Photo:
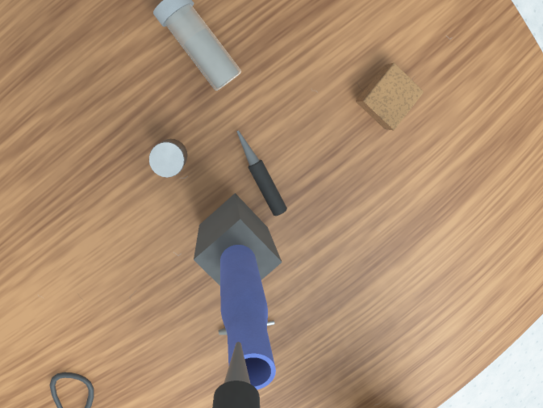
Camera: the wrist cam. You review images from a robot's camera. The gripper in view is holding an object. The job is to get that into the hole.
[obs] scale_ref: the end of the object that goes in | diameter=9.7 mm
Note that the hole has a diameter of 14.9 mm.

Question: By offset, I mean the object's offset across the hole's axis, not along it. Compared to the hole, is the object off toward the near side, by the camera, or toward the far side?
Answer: Toward the near side, 21 mm.
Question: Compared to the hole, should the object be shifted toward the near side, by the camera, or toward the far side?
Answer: Toward the far side, 21 mm.
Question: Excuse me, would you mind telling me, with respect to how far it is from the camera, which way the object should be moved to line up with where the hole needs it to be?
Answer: Farther from the camera
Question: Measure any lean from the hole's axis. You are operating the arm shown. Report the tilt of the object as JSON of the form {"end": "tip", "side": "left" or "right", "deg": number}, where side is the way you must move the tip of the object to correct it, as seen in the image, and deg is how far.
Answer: {"end": "tip", "side": "left", "deg": 4}
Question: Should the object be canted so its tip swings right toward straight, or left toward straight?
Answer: Left
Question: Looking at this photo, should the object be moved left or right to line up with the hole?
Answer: It should be moved right.
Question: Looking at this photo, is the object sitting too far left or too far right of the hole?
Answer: It's sitting too far left.
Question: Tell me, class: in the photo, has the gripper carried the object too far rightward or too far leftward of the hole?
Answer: It has carried it too far leftward.
